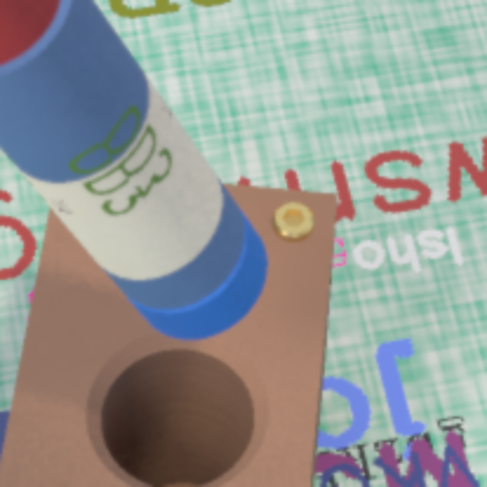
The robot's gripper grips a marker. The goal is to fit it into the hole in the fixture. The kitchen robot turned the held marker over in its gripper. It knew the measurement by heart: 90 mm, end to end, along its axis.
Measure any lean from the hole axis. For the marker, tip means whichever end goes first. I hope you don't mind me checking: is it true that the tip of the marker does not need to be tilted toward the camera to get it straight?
No
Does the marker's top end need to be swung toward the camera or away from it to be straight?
The top end needs to be swung away from the camera.
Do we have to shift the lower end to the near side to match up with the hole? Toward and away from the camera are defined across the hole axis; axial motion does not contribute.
no
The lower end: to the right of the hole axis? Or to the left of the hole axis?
right
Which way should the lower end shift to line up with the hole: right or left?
left
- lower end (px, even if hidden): (204, 278)
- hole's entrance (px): (177, 411)
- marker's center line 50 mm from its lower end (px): (27, 51)
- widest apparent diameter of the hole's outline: 155 px
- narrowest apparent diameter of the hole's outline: 139 px
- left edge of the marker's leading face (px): (147, 290)
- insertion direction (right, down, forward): [-0.03, 0.64, 0.77]
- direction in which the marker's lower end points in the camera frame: [0.29, 0.56, 0.78]
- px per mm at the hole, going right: 8.0
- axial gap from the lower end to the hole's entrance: 35 mm
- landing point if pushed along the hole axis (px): (205, 422)
